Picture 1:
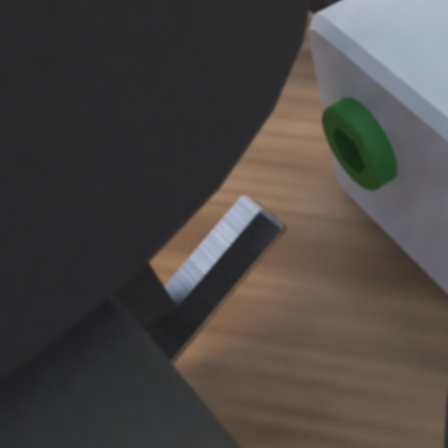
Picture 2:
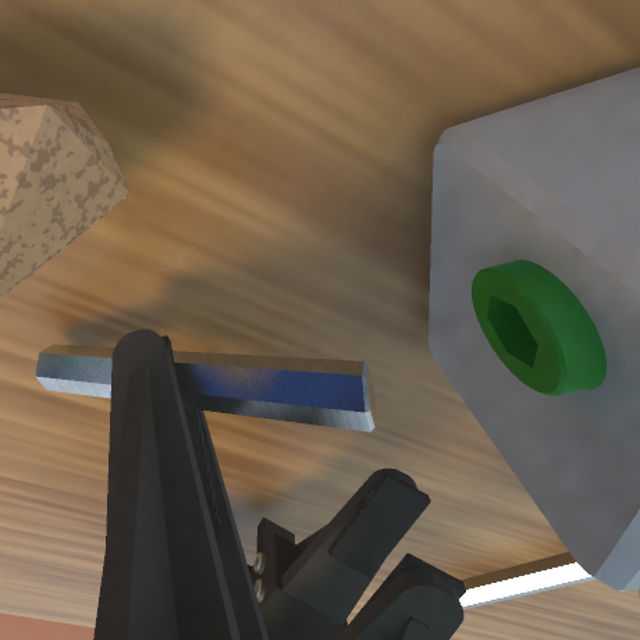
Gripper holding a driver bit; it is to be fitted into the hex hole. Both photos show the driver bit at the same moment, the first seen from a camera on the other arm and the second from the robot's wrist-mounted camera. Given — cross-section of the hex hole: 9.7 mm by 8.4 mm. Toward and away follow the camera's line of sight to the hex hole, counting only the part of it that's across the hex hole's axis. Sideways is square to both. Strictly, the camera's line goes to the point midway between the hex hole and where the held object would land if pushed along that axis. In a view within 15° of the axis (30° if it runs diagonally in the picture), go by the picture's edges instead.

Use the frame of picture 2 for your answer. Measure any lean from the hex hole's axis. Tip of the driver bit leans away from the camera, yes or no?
No
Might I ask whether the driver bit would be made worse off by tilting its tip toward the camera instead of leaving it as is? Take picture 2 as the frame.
Yes
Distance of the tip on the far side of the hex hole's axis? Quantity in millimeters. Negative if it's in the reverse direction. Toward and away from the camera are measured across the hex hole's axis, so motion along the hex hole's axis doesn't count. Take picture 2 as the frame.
2.0
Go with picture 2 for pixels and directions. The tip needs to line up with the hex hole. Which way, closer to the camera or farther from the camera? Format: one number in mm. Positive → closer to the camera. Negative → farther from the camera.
2.0
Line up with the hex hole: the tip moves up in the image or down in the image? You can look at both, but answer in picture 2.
Up
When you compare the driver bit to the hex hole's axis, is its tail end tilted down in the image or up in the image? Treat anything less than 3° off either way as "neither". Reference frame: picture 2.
Up
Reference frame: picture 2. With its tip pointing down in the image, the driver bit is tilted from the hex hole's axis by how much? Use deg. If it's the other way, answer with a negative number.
17
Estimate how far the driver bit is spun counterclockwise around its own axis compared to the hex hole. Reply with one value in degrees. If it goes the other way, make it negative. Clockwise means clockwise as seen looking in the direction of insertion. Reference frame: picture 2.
4
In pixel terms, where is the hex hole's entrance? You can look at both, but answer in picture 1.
[348, 151]
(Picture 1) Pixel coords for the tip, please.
[267, 210]
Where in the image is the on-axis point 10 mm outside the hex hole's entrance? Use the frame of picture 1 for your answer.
[300, 180]
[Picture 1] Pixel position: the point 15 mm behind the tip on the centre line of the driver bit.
[203, 285]
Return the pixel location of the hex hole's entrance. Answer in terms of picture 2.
[510, 330]
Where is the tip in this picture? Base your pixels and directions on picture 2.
[372, 396]
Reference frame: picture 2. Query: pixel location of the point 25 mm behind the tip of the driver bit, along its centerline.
[200, 380]
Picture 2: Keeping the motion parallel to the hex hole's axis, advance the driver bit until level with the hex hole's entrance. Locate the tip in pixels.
[522, 365]
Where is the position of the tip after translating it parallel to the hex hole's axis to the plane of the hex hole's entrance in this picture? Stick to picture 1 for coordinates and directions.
[360, 153]
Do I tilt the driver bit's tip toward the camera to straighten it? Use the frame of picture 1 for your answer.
No.
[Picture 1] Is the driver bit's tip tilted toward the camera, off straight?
Yes.
